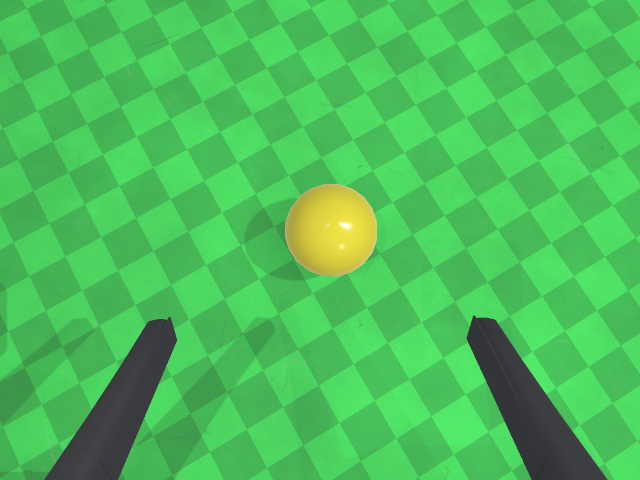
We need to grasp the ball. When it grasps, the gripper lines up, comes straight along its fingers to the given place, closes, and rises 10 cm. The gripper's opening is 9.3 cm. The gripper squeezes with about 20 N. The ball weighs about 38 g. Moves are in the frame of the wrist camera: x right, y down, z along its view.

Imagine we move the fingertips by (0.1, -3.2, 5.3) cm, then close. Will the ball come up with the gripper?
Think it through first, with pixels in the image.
Open fingertips: (223, 231) and (425, 231)
Their height above the table: 5.4 cm
Way in: clear.
Between the pads: nothing. They close 0.3 cm short of it.
Answer: No
